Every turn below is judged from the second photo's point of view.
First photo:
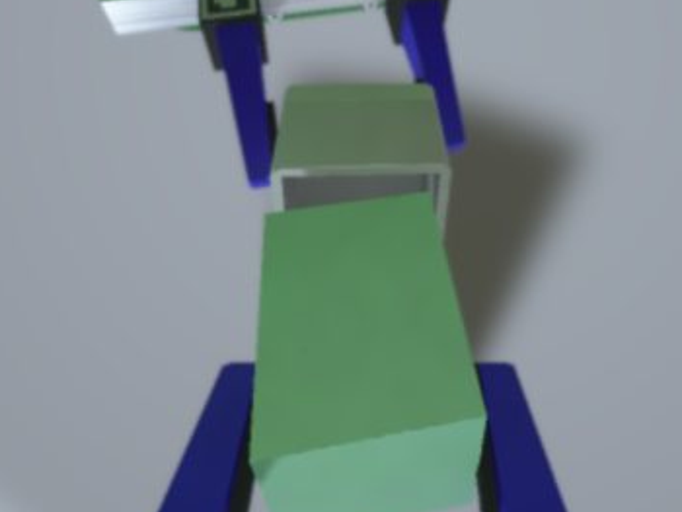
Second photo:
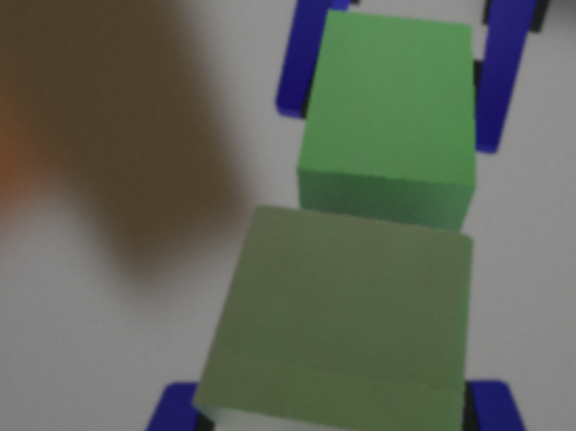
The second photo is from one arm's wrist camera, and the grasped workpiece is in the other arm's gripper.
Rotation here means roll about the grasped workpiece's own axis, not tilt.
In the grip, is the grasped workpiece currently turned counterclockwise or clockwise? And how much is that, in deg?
4° clockwise
